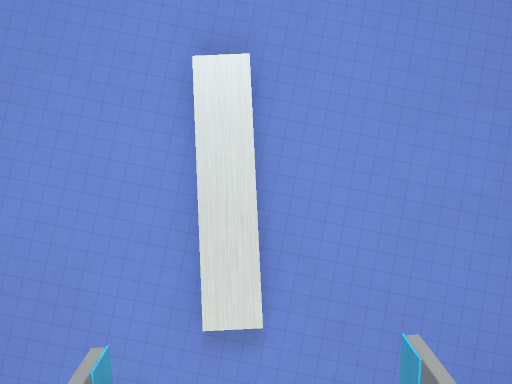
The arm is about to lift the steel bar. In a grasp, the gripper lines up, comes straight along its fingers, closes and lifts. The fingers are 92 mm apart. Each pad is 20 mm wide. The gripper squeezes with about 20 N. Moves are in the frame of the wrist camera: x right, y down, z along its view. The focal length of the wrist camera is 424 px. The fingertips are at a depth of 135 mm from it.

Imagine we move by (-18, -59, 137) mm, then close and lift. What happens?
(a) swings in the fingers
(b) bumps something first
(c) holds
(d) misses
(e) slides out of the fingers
c

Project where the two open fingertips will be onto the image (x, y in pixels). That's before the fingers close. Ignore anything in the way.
(156, 189) and (299, 184)

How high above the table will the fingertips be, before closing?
7 mm
